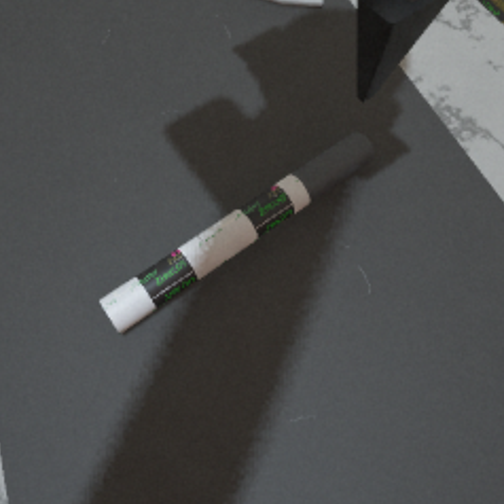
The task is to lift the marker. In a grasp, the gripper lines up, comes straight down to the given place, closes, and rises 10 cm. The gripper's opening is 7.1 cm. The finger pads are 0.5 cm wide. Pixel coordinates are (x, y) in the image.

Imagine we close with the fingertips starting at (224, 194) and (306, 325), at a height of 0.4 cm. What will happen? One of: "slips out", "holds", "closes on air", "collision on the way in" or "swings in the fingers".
holds
